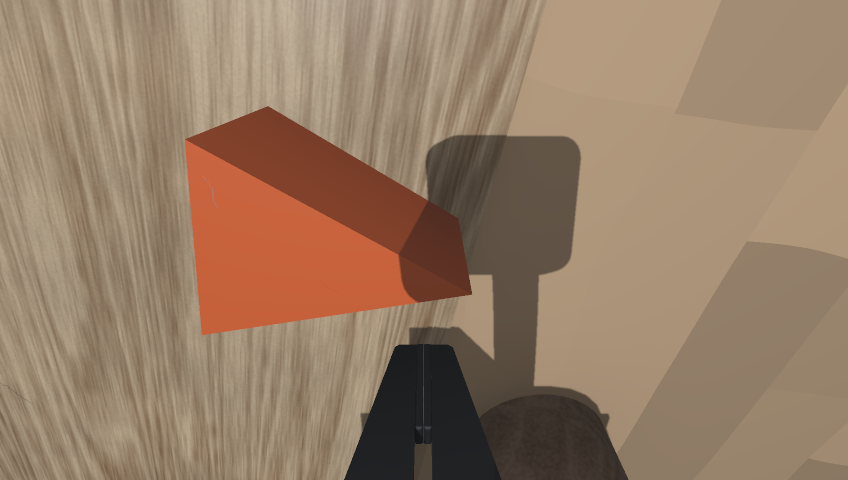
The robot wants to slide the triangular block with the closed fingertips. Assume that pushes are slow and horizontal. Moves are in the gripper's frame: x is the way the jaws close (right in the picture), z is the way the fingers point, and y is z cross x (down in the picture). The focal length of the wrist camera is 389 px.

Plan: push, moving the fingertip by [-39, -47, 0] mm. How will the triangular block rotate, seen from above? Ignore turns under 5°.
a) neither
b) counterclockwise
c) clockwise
c

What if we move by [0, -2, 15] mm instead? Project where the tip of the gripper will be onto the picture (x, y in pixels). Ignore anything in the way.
[424, 313]
